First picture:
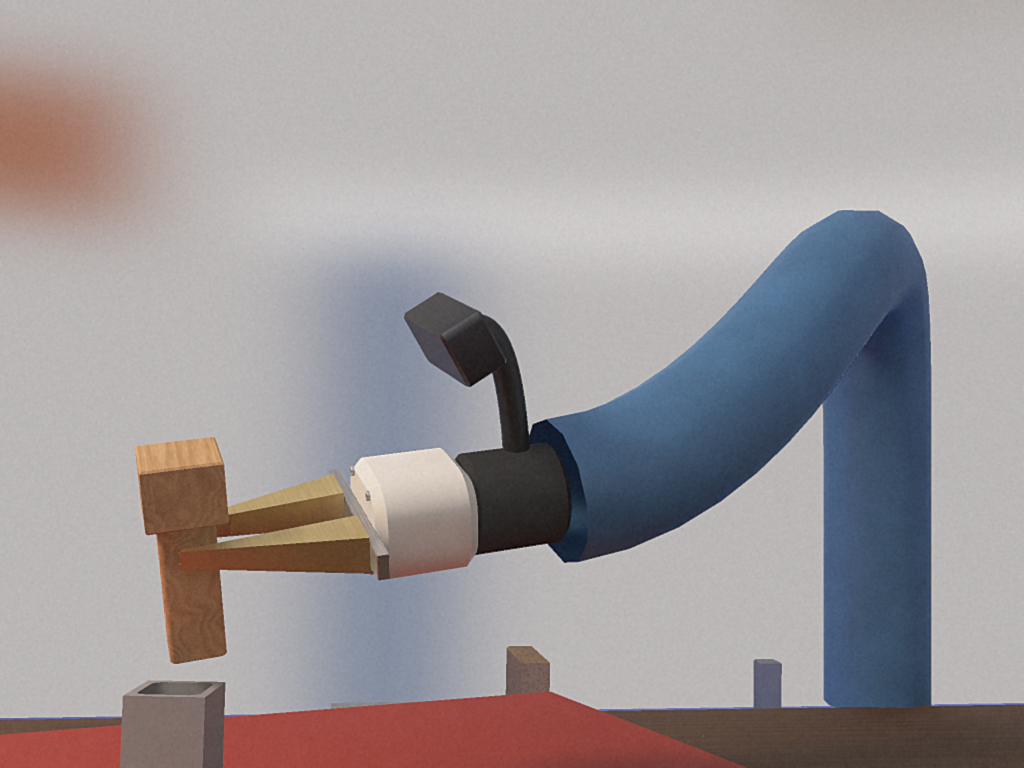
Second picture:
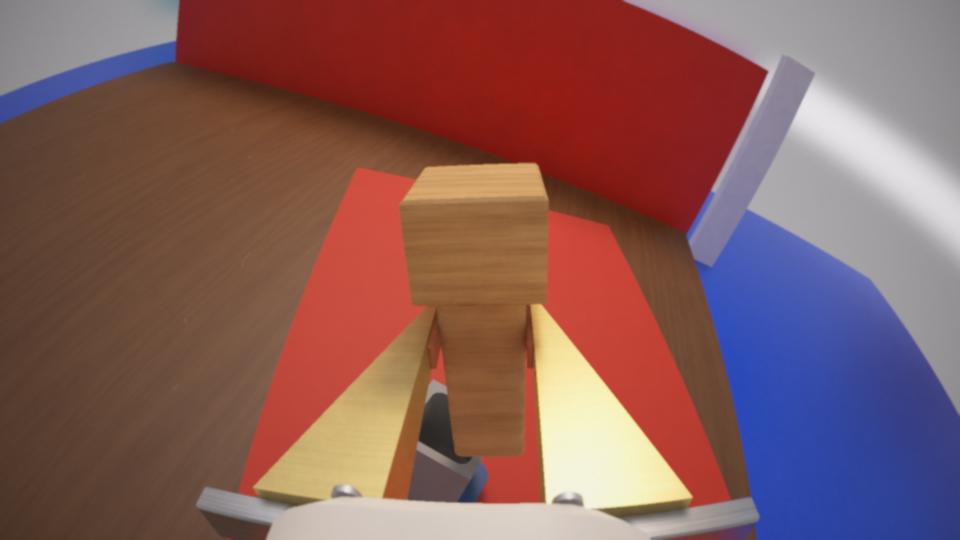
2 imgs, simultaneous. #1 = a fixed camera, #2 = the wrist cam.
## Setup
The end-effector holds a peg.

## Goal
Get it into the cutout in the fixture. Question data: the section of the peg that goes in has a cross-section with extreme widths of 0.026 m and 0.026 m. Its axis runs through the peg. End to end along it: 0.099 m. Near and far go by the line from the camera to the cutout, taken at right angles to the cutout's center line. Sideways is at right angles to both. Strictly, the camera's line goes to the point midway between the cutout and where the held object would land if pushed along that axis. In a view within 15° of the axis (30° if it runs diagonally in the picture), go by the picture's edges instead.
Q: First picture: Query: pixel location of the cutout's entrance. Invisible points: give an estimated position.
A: (175, 688)

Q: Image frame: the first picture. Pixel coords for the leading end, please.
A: (196, 647)

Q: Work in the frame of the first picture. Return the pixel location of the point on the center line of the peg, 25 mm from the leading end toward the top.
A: (192, 600)

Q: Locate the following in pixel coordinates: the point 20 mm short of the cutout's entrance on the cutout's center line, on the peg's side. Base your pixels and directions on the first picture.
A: (177, 645)

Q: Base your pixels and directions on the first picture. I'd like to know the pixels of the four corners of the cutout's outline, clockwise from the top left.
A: (134, 694), (154, 681), (215, 683), (198, 695)

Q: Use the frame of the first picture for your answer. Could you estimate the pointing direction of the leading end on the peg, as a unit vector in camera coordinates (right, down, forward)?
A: [0.01, 0.95, 0.30]

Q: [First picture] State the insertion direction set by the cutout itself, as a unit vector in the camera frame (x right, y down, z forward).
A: [-0.02, 1.00, -0.06]

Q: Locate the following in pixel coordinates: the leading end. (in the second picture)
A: (490, 432)

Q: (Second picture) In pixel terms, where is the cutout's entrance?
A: (450, 426)

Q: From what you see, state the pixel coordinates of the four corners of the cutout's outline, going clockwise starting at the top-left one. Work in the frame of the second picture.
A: (436, 388), (493, 420), (466, 468), (404, 432)

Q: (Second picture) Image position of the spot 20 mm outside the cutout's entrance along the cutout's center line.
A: (461, 399)

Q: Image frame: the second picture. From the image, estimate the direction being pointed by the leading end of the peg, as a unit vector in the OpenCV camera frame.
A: [0.05, 0.89, 0.45]

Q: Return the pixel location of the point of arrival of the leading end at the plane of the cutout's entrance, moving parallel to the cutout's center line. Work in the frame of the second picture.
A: (478, 452)

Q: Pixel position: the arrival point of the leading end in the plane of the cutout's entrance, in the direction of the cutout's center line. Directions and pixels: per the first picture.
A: (195, 682)

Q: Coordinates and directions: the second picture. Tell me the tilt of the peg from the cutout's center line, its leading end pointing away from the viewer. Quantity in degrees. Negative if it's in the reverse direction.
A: -3

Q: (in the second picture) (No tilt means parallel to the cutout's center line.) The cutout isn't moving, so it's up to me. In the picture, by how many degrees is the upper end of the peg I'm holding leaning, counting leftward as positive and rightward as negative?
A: 21°

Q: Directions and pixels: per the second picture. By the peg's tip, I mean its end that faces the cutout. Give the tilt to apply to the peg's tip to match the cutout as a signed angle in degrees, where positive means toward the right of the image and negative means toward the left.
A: -21°

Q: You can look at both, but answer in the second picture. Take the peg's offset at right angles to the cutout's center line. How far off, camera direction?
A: 6.0 mm too close to the camera.

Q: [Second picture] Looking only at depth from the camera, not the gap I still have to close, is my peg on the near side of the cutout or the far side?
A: It's on the near side.

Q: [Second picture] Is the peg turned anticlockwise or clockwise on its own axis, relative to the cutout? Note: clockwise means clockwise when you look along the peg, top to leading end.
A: anticlockwise

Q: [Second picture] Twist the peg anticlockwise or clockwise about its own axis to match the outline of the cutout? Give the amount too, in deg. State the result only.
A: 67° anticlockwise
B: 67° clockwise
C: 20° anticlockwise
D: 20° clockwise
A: D

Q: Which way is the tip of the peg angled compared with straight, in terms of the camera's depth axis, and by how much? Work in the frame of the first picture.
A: Away from the camera, 20°

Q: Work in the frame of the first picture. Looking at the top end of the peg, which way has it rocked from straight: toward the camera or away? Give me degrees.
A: Toward the camera, 20°
